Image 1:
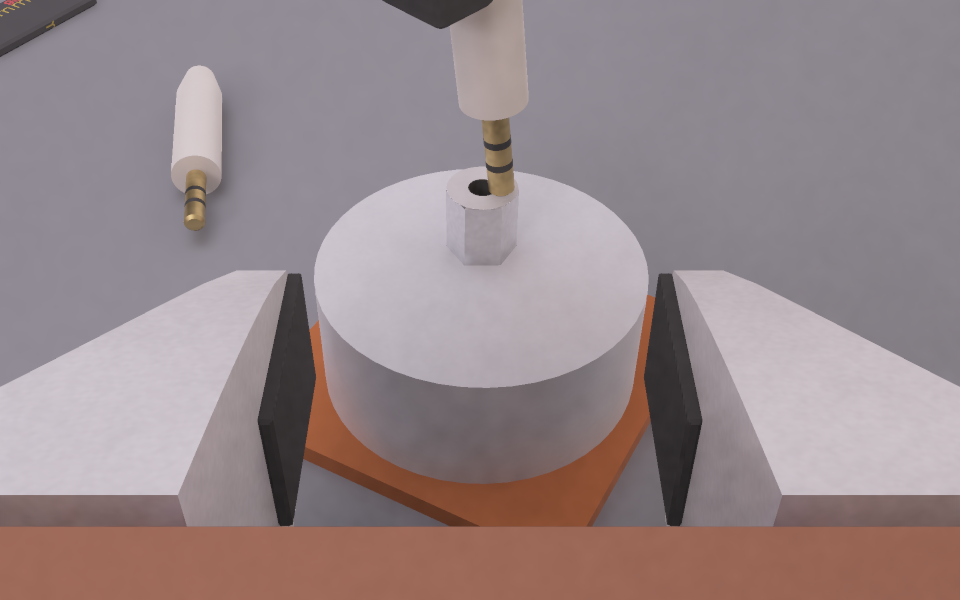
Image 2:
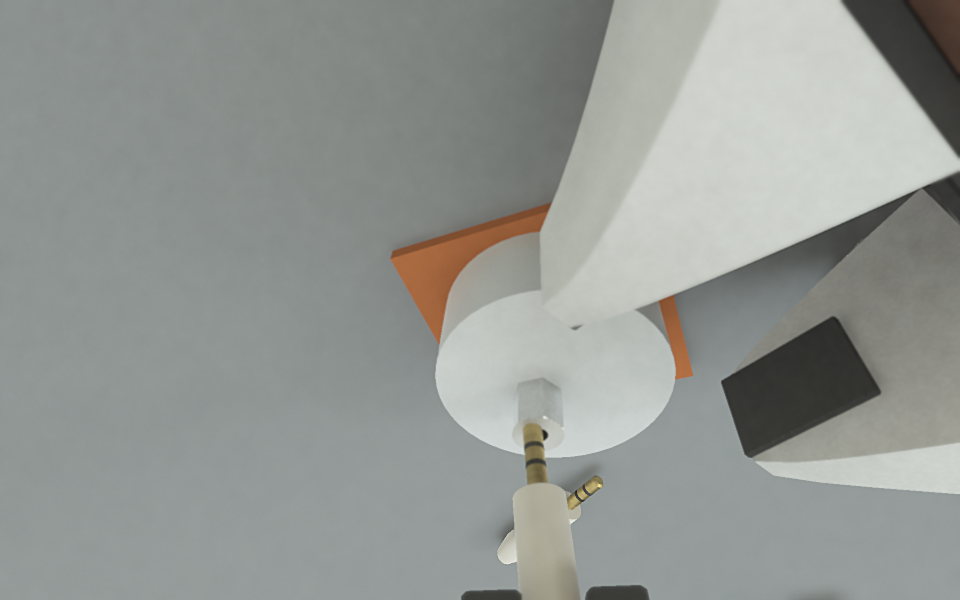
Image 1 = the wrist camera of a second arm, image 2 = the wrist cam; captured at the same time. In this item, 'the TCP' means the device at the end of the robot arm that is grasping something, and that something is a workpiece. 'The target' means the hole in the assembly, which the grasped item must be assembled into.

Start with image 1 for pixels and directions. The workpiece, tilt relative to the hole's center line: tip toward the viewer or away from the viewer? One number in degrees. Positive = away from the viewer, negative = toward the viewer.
1
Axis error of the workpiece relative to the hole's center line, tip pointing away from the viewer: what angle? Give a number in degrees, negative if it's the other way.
1
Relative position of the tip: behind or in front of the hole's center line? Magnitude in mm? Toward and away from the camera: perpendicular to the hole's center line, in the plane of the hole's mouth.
1.0 mm in front
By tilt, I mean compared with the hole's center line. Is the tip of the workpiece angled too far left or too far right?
Too far right
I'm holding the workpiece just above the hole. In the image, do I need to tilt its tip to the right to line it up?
No
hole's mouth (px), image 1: [482, 187]
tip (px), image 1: [501, 190]
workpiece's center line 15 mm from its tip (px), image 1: [493, 93]
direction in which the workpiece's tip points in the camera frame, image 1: [0.09, 0.73, 0.68]
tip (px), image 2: [531, 427]
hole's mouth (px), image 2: [538, 435]
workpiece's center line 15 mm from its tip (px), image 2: [539, 503]
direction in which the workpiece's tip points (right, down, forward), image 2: [-0.02, -0.66, 0.75]
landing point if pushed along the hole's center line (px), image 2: [531, 425]
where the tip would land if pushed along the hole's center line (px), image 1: [501, 192]
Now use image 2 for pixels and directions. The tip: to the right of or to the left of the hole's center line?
left
